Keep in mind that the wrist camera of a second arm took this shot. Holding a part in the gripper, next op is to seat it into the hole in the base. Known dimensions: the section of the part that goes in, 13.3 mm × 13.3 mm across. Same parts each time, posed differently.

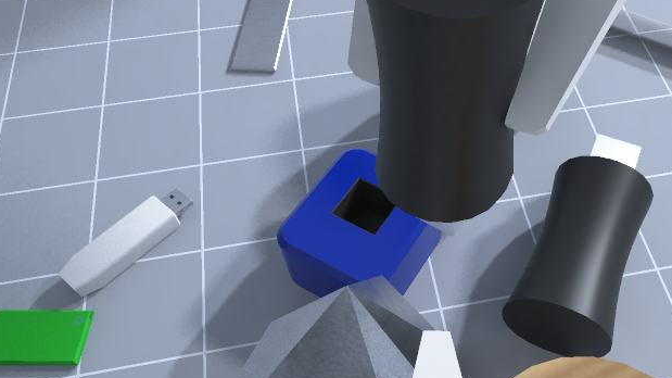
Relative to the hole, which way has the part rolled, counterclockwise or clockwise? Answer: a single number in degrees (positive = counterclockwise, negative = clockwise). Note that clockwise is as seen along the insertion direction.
-1.4
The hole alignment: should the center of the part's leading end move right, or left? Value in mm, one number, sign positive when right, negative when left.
-18.8
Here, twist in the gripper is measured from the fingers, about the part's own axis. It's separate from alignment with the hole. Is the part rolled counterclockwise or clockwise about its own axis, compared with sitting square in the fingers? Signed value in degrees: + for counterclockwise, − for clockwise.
-7.0
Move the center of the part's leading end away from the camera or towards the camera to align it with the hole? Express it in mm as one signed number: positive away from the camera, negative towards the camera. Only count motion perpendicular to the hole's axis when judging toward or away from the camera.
19.1
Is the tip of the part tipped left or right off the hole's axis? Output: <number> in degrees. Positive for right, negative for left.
-0.5
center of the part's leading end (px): (442, 203)
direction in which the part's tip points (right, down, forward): [-0.03, 0.53, 0.85]

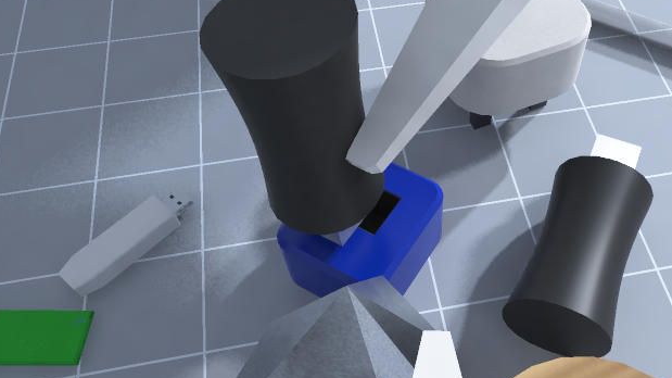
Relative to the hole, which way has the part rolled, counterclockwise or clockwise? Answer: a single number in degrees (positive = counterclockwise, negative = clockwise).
-1.0
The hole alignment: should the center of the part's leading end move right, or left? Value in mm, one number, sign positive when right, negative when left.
8.4
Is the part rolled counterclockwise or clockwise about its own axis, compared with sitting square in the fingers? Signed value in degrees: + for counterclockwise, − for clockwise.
0.0
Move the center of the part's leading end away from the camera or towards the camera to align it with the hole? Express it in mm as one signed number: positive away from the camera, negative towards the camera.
5.0
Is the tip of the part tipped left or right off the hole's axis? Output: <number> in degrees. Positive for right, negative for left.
2.7
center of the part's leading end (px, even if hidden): (336, 218)
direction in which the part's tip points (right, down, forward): [0.04, 0.54, 0.84]

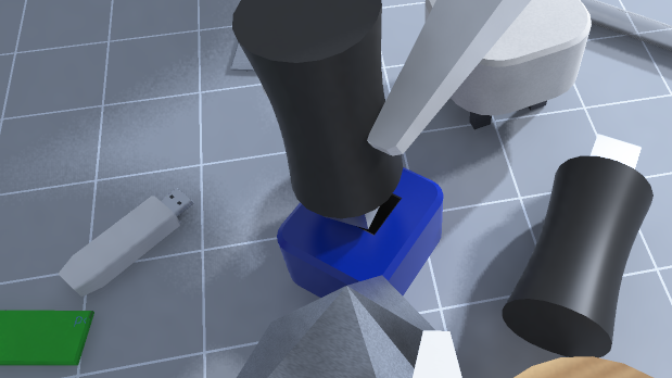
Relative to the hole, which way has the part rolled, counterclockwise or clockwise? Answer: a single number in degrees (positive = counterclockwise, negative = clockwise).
10.3
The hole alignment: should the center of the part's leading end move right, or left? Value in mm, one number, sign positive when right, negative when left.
2.9
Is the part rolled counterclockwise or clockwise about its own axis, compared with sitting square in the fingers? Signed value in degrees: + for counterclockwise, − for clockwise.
12.2
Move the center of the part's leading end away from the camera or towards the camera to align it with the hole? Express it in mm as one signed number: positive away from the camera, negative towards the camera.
0.2
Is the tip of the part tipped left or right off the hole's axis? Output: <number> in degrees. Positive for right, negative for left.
3.0
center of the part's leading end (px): (355, 205)
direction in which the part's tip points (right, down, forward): [0.04, 0.55, 0.83]

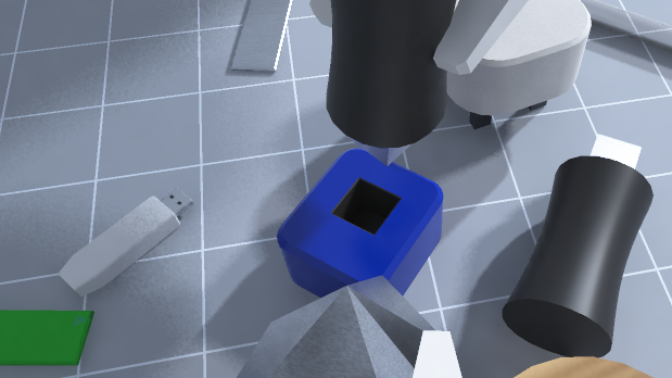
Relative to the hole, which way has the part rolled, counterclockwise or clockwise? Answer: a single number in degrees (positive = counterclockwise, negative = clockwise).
-8.7
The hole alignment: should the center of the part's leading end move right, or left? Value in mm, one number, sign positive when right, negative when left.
-6.7
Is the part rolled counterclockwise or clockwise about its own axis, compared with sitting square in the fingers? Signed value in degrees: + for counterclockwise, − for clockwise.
-8.6
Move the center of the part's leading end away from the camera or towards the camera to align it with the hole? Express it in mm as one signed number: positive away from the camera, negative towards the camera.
-7.9
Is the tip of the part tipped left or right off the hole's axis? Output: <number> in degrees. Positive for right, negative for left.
-5.0
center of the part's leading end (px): (384, 138)
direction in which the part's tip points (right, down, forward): [-0.11, 0.50, 0.86]

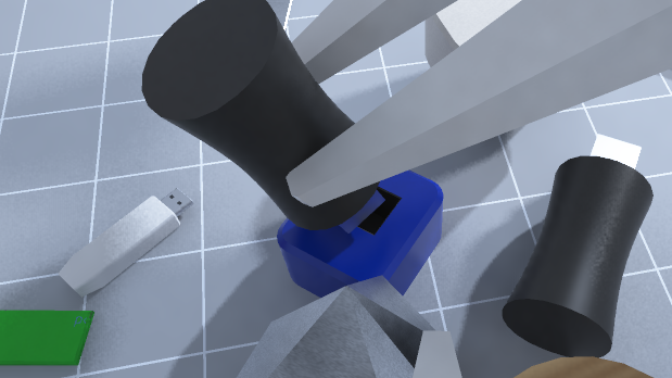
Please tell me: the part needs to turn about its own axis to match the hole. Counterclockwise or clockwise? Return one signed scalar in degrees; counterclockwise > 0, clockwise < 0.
22.0
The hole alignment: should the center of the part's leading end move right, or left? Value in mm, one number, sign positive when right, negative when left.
3.1
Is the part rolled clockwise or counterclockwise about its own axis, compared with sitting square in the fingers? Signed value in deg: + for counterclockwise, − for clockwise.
16.9
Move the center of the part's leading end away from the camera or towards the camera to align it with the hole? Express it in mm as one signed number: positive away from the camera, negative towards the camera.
0.7
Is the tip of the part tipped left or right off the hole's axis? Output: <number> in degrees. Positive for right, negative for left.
20.4
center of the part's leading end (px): (354, 202)
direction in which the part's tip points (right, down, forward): [0.32, 0.40, 0.86]

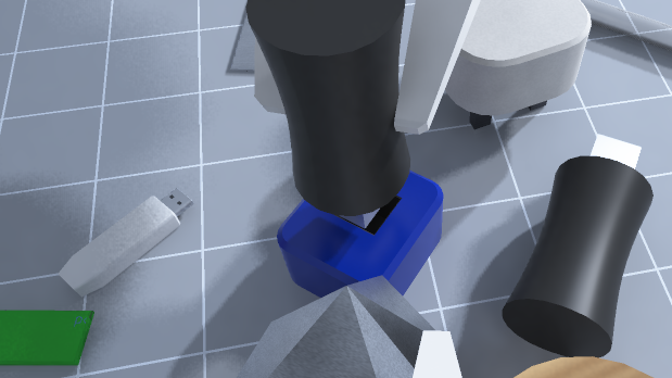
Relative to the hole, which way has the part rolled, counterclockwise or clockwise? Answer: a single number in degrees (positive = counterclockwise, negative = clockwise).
0.7
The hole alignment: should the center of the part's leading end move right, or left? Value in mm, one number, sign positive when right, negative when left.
2.2
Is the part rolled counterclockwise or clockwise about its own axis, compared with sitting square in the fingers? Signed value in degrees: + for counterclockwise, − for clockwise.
-18.7
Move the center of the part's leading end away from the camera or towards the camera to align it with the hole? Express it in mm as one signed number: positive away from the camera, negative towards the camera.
2.5
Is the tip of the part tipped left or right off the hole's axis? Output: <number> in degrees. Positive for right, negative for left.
0.0
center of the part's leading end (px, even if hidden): (357, 201)
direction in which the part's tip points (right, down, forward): [-0.02, 0.53, 0.85]

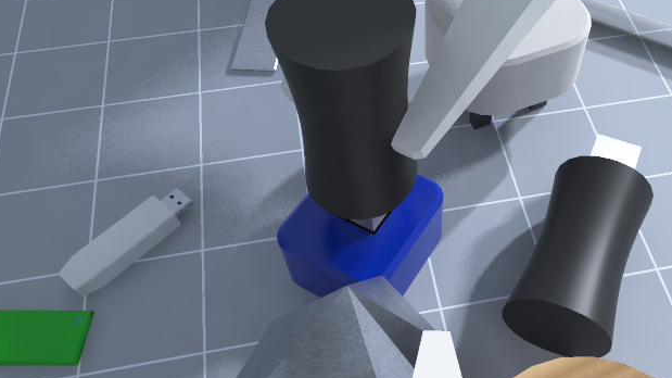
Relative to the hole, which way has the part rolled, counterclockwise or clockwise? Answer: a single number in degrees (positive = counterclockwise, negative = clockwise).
0.0
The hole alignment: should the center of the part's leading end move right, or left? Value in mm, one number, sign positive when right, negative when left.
0.0
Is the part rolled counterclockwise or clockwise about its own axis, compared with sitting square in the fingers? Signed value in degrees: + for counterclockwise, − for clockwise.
0.0
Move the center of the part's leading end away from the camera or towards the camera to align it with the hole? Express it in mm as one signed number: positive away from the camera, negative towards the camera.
0.0
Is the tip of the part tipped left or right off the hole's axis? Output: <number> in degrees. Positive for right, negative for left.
0.0
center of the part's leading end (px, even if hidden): (366, 205)
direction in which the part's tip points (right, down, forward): [-0.02, 0.53, 0.85]
